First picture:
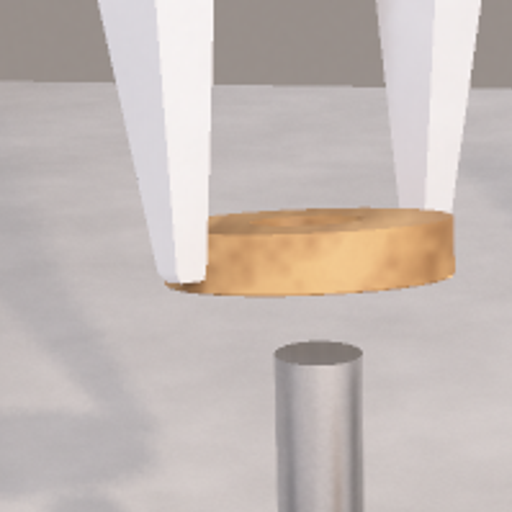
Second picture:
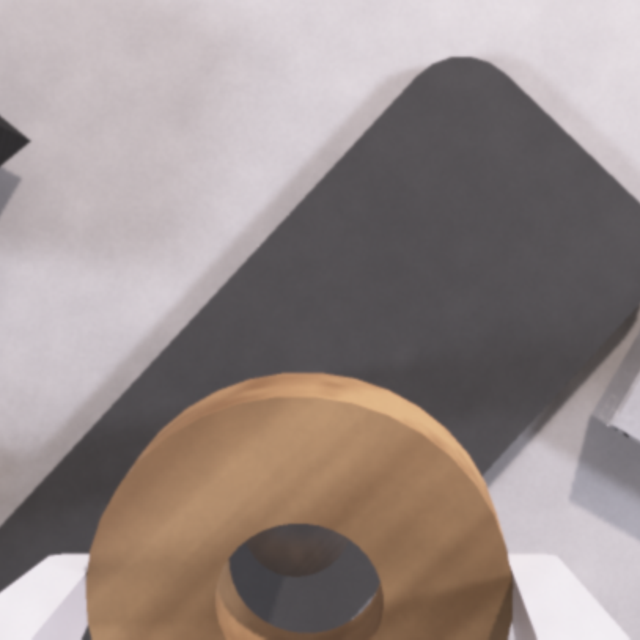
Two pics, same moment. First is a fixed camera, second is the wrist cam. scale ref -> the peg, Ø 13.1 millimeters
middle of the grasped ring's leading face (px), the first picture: (309, 278)
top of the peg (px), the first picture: (318, 353)
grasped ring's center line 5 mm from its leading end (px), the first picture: (307, 244)
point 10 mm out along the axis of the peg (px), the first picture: (317, 288)
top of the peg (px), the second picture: (297, 523)
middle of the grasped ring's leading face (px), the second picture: (306, 561)
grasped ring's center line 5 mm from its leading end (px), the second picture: (302, 584)
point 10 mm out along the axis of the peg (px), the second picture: (296, 552)
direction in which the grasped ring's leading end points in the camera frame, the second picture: [0.00, -0.16, 0.99]
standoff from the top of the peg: 12 mm
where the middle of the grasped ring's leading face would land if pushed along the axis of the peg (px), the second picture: (306, 527)
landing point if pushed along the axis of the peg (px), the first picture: (310, 353)
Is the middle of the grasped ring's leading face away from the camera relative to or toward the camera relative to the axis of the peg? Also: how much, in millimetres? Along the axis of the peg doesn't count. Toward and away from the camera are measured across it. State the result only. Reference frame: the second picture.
0 mm
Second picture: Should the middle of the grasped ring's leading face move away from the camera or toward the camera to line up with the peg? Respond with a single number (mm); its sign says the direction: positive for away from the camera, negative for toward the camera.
0
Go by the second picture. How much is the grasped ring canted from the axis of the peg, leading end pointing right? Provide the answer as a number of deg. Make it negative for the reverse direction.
4
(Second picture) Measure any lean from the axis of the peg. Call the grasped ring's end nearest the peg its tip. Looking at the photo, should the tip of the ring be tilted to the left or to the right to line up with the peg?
To the left.
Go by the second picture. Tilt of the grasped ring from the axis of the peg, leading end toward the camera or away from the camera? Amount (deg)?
toward, 7 degrees
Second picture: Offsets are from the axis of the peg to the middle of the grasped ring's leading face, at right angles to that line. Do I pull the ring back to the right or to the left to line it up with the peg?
left
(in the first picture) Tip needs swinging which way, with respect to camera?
Away from the camera.
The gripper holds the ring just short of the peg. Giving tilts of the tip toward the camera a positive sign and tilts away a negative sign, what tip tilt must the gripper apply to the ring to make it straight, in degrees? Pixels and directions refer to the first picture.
-8°
